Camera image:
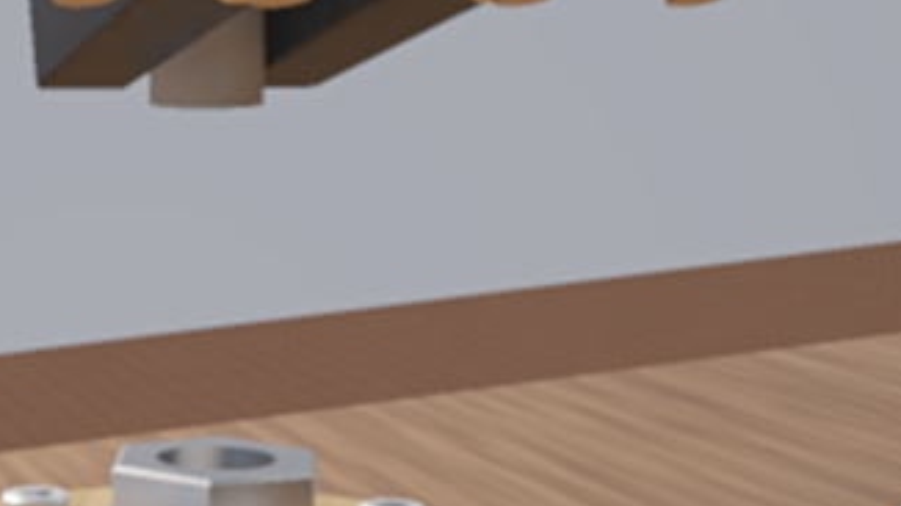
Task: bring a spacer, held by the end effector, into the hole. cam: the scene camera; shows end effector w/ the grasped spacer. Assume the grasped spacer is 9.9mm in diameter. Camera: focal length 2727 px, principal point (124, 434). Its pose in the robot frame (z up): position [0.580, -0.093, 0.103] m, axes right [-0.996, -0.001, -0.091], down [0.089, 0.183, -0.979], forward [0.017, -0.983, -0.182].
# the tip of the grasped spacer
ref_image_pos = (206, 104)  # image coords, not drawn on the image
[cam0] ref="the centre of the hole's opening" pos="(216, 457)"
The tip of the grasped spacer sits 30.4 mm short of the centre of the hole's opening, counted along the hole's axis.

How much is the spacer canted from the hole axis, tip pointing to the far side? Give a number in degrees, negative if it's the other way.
1
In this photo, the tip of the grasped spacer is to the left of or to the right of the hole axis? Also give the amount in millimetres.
1.5 mm left
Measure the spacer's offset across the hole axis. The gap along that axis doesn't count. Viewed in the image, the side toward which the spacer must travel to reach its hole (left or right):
Right
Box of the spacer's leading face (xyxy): [150, 99, 263, 109]
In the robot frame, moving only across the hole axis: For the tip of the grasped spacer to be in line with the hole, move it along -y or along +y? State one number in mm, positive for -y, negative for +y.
-5.1
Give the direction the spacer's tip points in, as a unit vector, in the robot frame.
[0.08, -0.02, -1.00]
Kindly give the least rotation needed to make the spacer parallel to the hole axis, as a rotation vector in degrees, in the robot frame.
[1, -1, 0]
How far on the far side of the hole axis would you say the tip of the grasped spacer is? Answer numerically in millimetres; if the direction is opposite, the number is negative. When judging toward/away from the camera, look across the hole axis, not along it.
5.1
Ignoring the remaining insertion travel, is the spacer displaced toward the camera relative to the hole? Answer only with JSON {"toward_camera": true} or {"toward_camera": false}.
{"toward_camera": false}
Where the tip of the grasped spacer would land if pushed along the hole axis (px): (199, 446)
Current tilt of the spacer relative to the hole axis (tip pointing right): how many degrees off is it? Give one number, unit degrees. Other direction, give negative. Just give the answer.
1
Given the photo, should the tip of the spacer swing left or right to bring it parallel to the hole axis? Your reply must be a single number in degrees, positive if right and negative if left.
-1
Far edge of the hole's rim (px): (216, 445)
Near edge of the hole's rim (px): (216, 470)
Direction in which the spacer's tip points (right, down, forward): [0.01, 0.98, 0.20]
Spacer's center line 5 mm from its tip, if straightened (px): (207, 46)
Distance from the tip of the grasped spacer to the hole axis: 5.3 mm
